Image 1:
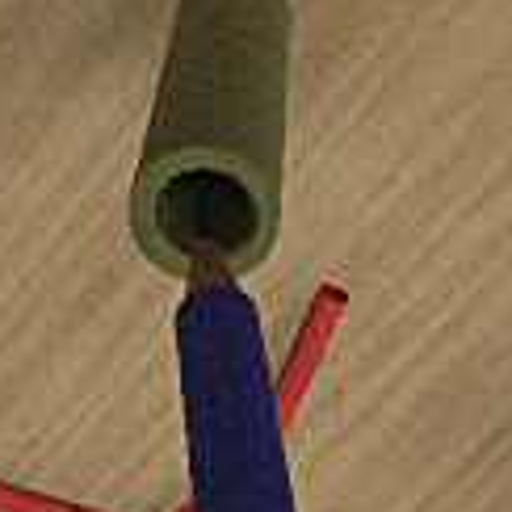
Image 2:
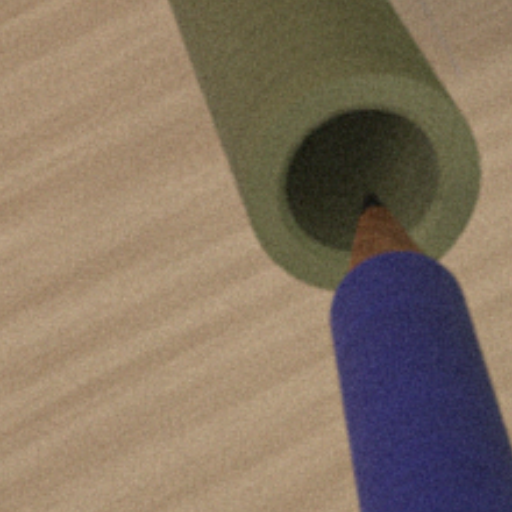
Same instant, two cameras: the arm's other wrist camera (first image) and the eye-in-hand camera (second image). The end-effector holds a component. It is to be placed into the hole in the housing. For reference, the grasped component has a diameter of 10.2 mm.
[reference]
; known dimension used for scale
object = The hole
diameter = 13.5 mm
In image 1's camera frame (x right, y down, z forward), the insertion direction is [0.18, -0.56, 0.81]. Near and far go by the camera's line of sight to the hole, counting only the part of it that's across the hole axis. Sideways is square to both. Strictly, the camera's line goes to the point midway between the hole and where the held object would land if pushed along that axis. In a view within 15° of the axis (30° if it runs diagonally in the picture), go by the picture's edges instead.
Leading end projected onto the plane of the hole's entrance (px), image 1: (203, 216)
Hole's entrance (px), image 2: (365, 185)
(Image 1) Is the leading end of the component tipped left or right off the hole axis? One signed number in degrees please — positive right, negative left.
-9
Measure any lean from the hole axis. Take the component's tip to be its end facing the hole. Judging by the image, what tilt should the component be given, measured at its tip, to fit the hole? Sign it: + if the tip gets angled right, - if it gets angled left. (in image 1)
9°
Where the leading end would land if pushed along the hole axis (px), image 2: (364, 186)
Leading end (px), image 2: (370, 197)
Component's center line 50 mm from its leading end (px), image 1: (235, 451)
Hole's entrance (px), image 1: (203, 216)
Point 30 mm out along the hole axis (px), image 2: (450, 357)
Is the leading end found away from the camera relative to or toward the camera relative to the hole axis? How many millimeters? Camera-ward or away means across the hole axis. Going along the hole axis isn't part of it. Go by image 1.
Toward, 0.1 mm
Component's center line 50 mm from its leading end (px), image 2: (438, 485)
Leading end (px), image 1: (201, 224)
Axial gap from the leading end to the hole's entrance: 2.3 mm
